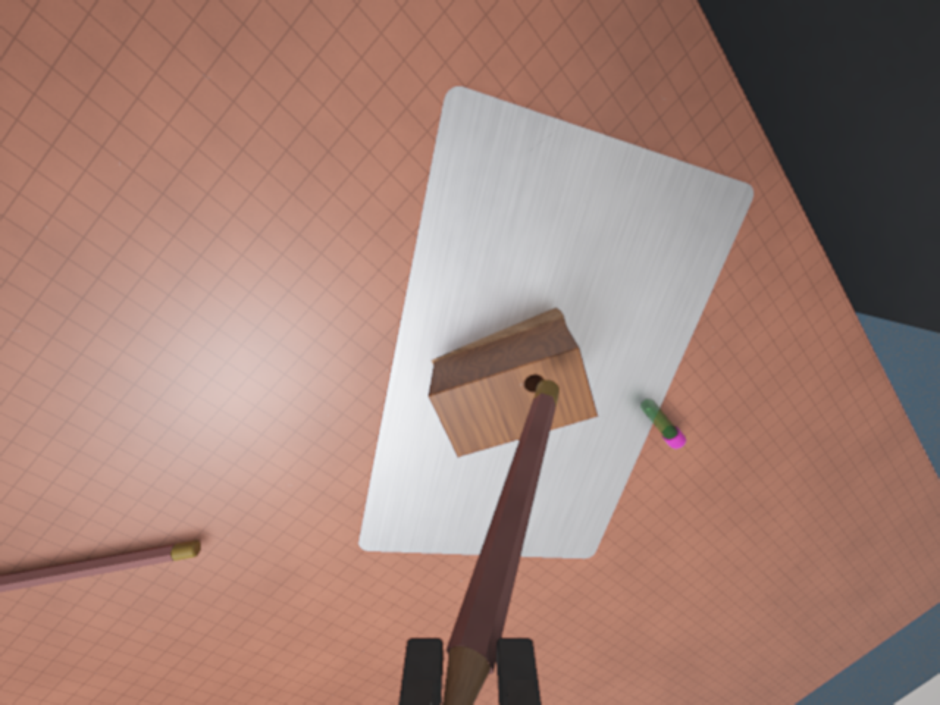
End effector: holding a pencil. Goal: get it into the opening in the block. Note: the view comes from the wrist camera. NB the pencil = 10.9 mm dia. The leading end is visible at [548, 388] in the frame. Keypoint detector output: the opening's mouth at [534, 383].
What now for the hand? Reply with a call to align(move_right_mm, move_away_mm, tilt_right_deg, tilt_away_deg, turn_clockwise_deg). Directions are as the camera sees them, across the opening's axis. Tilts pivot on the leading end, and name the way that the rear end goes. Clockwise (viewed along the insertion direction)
align(-6.1, 6.3, 16, 8, 0)
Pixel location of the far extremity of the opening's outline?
[537, 392]
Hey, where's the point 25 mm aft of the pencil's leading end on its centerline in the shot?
[540, 415]
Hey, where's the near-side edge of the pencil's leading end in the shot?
[546, 380]
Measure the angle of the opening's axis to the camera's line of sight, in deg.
31
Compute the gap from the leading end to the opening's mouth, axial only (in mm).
19.0
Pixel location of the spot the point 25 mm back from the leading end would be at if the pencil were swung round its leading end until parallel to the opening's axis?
[559, 418]
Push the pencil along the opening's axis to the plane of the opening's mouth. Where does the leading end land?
[542, 370]
